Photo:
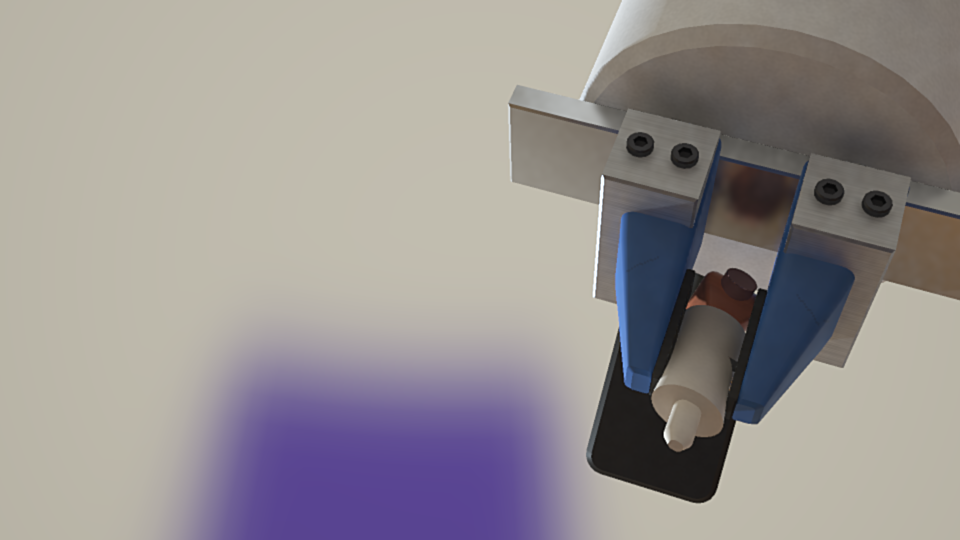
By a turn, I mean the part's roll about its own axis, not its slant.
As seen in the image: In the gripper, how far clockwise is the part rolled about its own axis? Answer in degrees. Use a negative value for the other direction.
+17
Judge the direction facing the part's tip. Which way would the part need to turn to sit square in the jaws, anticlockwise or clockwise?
Anticlockwise
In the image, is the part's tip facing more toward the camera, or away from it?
Toward
